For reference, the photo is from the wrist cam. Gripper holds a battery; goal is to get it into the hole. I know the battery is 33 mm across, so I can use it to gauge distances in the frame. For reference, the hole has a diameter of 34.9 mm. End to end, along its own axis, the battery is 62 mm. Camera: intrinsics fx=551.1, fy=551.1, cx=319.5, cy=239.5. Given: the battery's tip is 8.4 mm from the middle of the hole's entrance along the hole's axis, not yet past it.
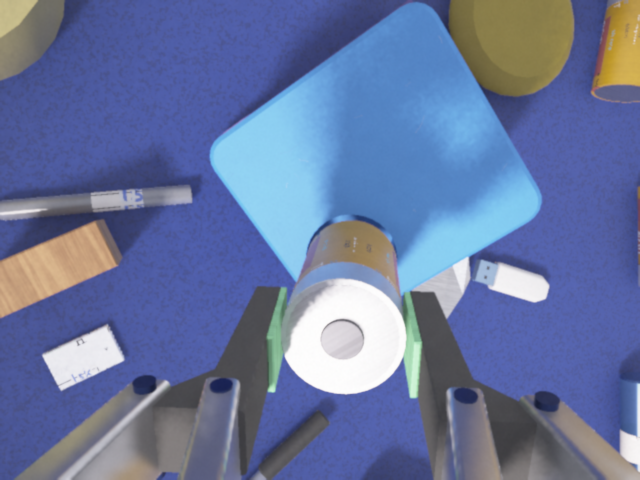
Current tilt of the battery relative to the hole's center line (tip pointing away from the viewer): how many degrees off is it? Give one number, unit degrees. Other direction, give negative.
1

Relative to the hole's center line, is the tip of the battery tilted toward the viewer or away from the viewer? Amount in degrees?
1° away

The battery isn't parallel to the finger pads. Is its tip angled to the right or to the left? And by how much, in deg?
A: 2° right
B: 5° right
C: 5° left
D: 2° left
A

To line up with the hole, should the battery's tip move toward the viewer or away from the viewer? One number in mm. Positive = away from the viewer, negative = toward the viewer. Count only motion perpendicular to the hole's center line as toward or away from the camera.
1

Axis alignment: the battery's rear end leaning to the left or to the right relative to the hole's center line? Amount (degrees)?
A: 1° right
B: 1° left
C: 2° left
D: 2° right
C
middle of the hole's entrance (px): [351, 258]
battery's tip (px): [351, 263]
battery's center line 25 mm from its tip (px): [348, 288]
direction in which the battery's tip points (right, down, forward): [0.09, -0.28, 0.96]
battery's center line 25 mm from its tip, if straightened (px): [350, 290]
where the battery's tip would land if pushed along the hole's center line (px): [351, 256]
